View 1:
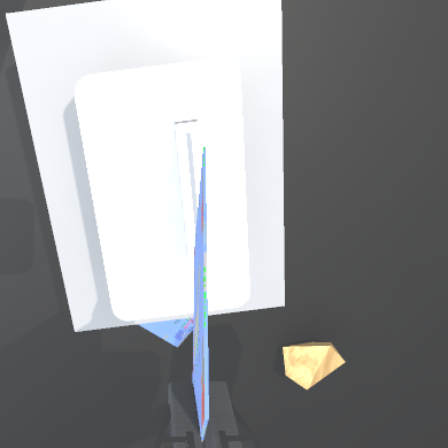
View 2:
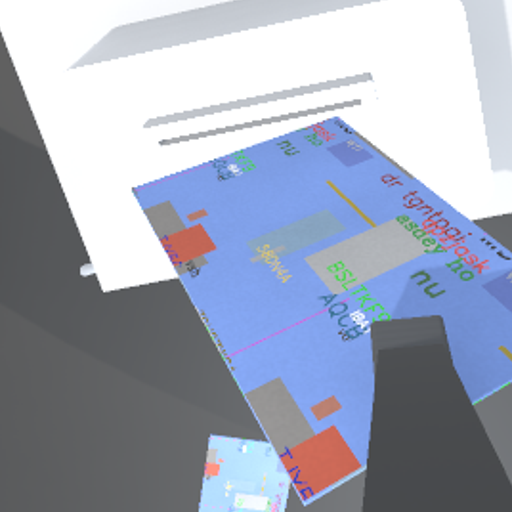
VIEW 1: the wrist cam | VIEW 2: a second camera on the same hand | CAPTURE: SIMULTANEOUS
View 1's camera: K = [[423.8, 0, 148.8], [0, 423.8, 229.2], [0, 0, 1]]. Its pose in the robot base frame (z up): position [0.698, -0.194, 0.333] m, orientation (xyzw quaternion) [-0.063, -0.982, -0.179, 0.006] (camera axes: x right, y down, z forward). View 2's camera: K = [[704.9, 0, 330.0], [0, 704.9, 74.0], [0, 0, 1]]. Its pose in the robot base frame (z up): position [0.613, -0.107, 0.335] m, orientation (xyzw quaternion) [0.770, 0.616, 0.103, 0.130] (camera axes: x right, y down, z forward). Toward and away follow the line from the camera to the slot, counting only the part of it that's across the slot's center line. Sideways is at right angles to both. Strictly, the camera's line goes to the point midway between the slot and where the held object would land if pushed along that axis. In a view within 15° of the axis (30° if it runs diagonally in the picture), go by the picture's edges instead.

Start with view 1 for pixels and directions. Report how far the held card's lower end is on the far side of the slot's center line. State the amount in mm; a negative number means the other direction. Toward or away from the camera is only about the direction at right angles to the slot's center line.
-2.9
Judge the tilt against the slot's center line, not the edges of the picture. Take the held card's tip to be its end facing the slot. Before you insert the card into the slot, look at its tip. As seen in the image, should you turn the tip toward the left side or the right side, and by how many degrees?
The left side, 18 degrees
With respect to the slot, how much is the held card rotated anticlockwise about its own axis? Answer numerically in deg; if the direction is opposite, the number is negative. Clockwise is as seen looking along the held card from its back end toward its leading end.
-6
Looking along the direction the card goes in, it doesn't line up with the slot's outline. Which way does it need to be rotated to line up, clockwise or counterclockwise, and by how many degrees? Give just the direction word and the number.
counterclockwise 6
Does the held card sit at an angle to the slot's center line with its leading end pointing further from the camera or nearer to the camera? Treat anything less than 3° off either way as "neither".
Nearer
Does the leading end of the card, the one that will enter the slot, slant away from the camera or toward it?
toward
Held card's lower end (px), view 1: (199, 203)
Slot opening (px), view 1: (194, 199)
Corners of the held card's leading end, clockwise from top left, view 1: (202, 150), (205, 150), (196, 246), (194, 246)
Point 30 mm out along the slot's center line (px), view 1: (205, 224)
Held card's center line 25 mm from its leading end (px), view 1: (199, 256)
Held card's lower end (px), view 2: (240, 150)
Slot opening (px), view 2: (258, 122)
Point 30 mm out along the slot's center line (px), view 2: (245, 175)
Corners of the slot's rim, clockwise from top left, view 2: (159, 140), (358, 98), (359, 105), (161, 146)
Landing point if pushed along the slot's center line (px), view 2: (247, 125)
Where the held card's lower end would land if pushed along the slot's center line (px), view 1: (193, 192)
